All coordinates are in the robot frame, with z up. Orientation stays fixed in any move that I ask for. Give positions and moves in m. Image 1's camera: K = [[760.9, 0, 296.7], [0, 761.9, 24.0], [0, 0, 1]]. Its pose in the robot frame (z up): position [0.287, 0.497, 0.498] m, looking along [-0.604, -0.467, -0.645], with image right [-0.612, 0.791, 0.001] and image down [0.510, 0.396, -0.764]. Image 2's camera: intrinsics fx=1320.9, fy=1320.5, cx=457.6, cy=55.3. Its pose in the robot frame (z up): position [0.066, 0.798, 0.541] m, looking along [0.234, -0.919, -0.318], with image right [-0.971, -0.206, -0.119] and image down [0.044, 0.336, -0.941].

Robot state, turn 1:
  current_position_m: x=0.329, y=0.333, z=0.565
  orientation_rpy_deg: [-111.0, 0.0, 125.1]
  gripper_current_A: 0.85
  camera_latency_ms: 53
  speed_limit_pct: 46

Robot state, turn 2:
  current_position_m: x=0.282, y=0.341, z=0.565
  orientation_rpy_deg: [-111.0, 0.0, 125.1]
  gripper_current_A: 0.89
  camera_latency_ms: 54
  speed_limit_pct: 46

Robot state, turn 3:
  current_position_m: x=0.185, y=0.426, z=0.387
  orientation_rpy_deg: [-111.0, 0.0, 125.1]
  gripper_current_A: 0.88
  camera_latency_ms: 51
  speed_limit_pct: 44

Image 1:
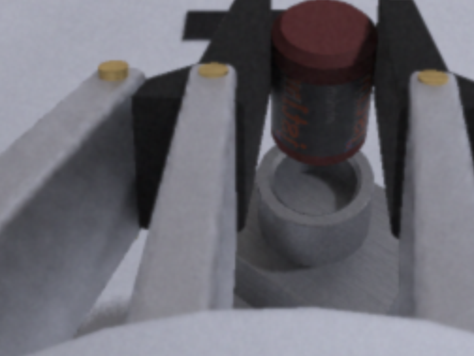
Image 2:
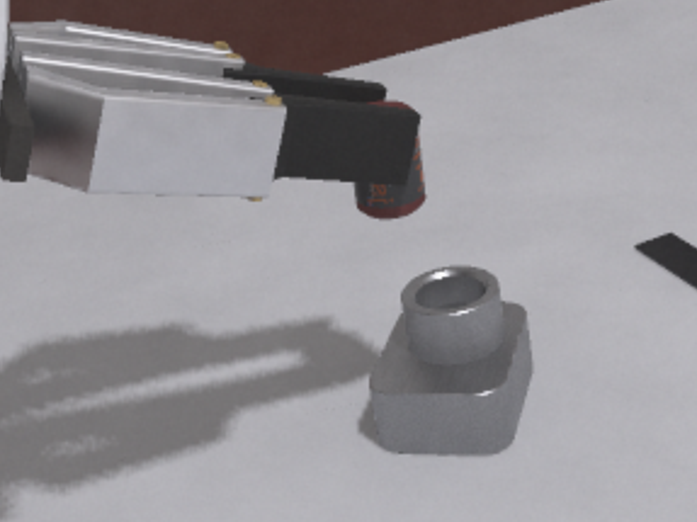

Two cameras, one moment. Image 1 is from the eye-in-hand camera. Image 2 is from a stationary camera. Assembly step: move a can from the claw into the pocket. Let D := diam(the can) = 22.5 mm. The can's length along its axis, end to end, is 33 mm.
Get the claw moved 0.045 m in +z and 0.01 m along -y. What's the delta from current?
x=0.000, y=-0.010, z=0.045
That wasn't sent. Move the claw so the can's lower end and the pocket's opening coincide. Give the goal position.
x=0.172, y=0.416, z=0.351
